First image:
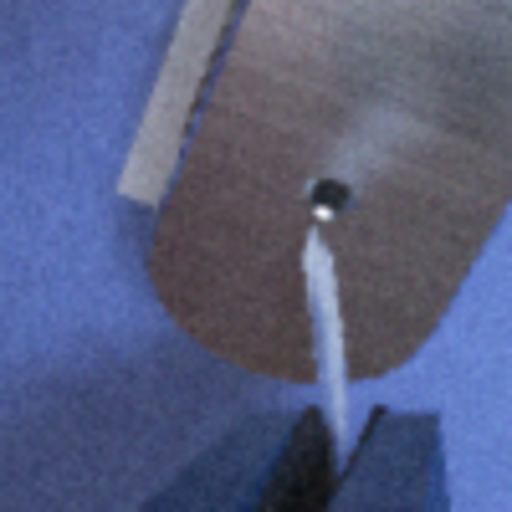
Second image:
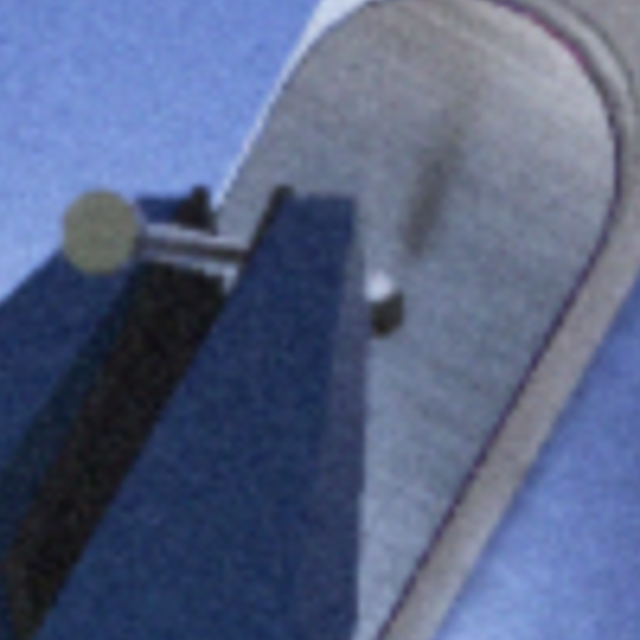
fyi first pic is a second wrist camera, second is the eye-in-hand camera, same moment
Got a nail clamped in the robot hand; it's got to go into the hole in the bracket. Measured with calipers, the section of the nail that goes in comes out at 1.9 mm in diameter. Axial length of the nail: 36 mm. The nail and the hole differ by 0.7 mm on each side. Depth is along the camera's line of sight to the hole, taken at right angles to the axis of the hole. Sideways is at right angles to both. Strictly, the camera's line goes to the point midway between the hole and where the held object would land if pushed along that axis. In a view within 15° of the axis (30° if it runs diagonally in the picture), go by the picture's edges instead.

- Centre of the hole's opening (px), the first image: [330, 198]
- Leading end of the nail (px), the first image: [313, 225]
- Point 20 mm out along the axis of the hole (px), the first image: [280, 402]
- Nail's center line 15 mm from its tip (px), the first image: [335, 404]
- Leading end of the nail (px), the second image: [392, 289]
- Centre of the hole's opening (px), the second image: [375, 309]
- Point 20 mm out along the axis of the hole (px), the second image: [305, 376]
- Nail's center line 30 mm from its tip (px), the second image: [158, 242]
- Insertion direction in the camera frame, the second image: [0.01, -0.19, 0.98]
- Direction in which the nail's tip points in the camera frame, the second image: [0.22, 0.07, 0.97]
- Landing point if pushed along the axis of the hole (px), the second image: [396, 286]
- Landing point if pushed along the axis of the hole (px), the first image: [316, 214]

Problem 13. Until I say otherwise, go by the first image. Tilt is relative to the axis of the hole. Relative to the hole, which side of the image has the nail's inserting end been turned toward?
Left

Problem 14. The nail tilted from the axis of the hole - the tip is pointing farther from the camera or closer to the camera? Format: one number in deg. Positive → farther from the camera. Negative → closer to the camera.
-9.4

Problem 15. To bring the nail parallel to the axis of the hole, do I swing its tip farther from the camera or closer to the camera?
Farther

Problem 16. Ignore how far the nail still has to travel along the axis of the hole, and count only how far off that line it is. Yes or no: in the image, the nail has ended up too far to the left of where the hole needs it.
Yes

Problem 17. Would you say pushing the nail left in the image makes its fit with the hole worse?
Yes

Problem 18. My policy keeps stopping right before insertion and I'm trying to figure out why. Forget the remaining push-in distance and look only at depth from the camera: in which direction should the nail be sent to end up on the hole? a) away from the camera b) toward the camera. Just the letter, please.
b

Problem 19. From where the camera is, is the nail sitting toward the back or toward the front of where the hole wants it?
back

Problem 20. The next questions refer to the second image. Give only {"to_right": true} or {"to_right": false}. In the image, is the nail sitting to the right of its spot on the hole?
{"to_right": true}

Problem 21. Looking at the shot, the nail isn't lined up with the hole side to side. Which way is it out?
Right

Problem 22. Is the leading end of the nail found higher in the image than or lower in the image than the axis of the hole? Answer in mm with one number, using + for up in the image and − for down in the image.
2

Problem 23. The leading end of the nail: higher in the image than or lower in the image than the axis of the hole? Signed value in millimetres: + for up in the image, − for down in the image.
2
